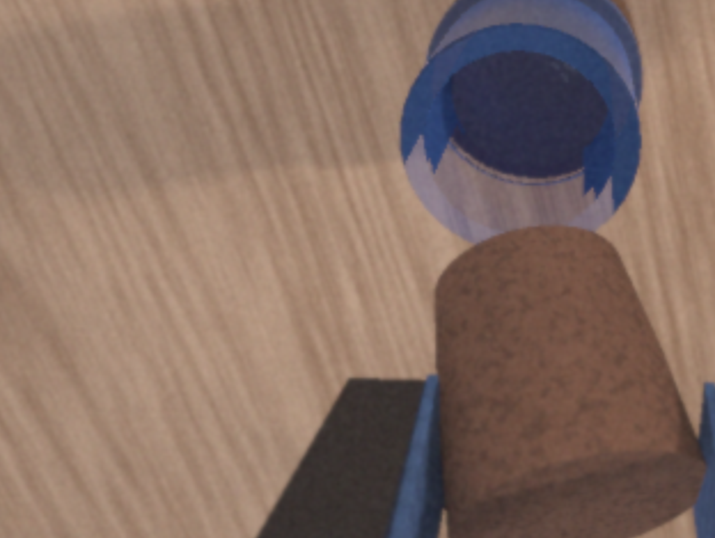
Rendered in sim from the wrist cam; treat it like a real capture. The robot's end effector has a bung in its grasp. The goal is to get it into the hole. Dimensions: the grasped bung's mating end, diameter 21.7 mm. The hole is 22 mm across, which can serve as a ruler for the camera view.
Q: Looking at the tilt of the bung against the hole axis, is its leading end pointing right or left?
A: Left
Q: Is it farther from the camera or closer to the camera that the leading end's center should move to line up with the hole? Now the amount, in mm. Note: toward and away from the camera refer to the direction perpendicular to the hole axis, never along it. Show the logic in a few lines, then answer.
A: Leading end at [528, 284], hole at [519, 145]
Gap along the axis ≈ 17.3 mm
Pushed straight in, it lands at [537, 218]
Its miss has a component of 68.7 px farther from the camera
Scale that way ≈ 8.04 px/mm
Offset = 68.7 / 8.04 = 8.5 mm
Answer: 8.5 mm closer
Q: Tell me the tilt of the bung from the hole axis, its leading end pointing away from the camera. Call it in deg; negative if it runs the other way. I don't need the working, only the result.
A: -28
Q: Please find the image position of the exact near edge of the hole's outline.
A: [534, 52]
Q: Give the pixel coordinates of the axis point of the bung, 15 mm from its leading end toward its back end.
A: [560, 419]
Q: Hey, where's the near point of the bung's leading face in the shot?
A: [556, 225]
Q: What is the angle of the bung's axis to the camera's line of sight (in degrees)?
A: 57
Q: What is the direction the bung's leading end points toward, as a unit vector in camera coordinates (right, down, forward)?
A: [-0.20, -0.77, 0.61]
